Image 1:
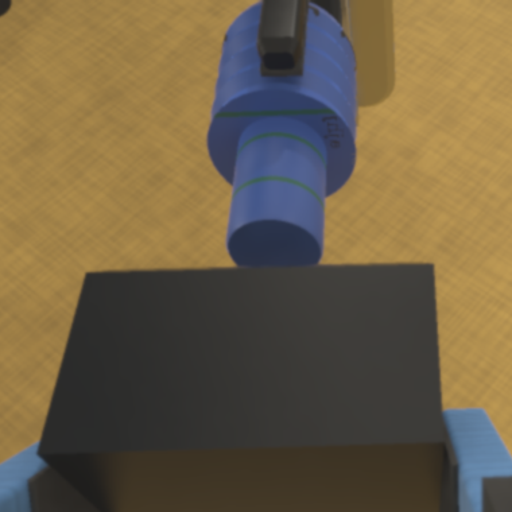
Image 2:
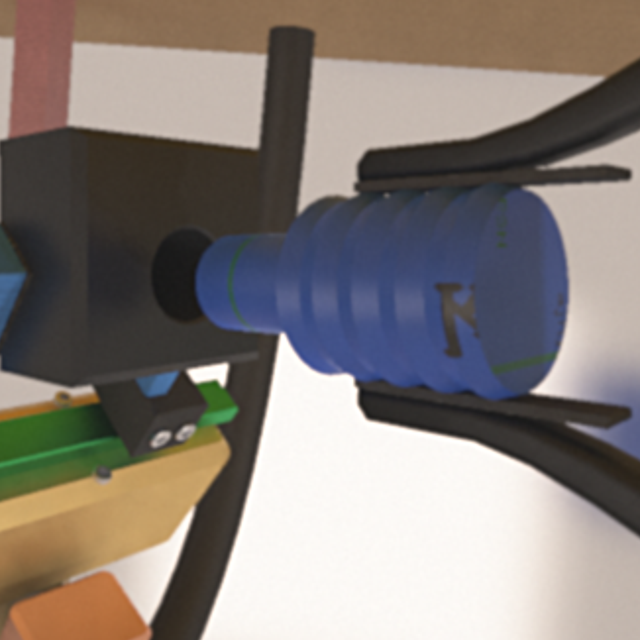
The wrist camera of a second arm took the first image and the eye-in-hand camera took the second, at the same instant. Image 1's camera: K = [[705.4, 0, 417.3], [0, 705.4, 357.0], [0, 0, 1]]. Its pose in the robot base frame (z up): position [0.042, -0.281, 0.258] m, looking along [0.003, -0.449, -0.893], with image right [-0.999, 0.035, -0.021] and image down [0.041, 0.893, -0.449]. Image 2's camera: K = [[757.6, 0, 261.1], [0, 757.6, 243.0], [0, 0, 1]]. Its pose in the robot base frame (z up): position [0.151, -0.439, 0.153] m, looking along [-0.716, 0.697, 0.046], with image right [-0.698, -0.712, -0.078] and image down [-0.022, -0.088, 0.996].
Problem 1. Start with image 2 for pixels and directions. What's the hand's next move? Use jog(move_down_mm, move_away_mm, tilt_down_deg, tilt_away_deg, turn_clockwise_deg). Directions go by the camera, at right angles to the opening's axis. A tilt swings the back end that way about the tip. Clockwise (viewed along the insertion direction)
jog(-0.9, 4.6, 1, 1, 0)
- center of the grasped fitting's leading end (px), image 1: (274, 251)
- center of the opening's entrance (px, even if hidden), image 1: (299, 333)
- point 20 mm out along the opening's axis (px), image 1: (305, 232)
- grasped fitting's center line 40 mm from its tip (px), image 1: (287, 92)
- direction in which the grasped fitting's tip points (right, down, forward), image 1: [0.05, 0.84, -0.54]
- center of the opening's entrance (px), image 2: (190, 274)
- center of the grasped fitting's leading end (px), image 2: (230, 281)
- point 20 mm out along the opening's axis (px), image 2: (269, 278)
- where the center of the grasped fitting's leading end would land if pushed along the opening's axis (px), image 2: (170, 278)
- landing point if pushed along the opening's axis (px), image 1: (267, 332)
